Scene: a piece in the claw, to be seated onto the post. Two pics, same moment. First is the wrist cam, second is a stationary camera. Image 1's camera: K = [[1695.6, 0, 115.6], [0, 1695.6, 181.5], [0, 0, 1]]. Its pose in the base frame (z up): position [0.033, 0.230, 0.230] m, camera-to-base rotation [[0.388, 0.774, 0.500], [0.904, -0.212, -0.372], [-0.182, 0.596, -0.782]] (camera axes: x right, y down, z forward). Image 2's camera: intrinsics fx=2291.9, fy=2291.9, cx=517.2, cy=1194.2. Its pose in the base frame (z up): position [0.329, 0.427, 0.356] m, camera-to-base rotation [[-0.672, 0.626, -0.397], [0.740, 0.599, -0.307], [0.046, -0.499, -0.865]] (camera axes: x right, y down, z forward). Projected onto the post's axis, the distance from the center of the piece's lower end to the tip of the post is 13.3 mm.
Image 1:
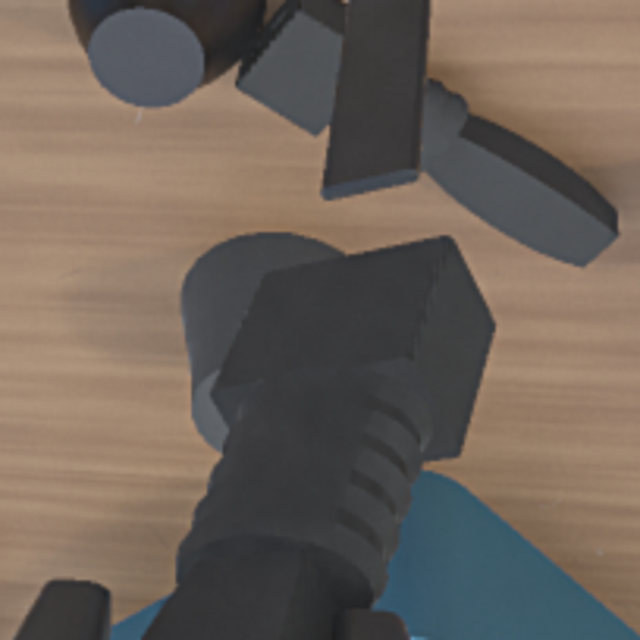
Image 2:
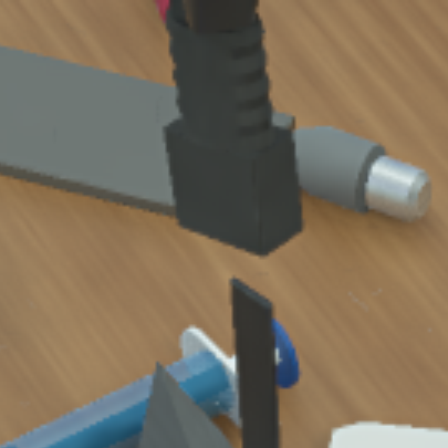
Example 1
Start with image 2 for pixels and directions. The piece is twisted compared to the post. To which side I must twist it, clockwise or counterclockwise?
Clockwise
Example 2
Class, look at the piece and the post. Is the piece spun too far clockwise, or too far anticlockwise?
anticlockwise
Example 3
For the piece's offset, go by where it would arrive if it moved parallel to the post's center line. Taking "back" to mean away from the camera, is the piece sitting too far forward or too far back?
too far forward
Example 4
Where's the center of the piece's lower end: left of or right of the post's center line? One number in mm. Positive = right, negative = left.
-1.0
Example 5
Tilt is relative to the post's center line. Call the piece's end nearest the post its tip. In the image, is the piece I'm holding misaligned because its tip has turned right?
Yes
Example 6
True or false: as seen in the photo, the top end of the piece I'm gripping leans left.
True
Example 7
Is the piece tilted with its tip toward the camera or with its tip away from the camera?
It's tilted 9° with its tip toward the camera.
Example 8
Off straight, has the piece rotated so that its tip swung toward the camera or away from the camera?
Toward the camera
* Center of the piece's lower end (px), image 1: x=378, y=298
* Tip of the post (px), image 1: x=369, y=187
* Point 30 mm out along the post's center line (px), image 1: x=343, y=421
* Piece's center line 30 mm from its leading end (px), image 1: x=282, y=560
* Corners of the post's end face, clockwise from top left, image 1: x=324, y=193, x=411, y=174, x=414, y=181, x=327, y=200
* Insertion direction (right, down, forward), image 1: [0.18, -0.60, 0.78]
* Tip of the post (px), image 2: x=251, y=290
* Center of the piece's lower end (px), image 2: x=240, y=228
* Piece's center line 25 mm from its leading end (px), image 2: x=219, y=67
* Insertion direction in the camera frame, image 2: [-0.05, 0.50, 0.87]
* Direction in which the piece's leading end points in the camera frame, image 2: [0.03, 0.62, 0.78]
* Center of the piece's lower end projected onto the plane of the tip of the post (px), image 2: x=245, y=299
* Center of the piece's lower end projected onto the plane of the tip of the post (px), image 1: x=386, y=204
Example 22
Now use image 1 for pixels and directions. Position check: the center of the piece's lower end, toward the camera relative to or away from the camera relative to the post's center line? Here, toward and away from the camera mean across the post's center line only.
Away
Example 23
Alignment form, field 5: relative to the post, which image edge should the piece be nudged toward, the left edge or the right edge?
Left edge
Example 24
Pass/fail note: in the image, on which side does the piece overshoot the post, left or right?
Right
